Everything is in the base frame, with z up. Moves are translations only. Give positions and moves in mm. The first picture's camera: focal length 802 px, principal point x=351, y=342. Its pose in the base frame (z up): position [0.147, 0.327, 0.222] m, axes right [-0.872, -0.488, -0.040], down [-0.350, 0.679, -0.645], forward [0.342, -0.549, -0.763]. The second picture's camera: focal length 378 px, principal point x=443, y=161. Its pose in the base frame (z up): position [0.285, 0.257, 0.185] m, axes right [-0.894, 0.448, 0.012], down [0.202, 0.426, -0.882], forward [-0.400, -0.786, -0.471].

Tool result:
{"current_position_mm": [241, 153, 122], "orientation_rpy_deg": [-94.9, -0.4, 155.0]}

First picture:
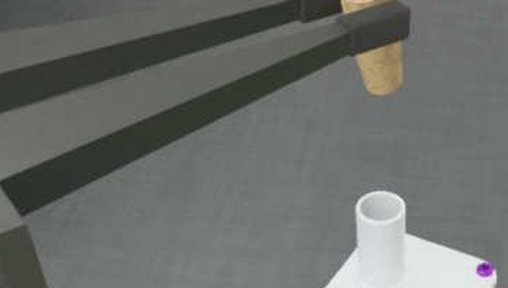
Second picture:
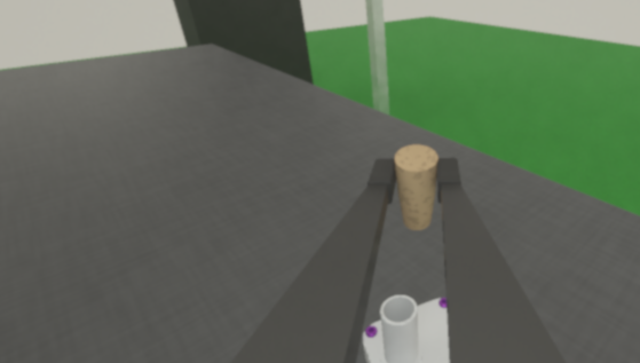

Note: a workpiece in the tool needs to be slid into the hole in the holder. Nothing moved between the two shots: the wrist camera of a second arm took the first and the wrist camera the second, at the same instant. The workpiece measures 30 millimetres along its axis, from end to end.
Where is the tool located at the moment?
[241, 153, 122]

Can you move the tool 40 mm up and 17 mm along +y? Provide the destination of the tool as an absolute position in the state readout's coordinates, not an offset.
[241, 170, 162]
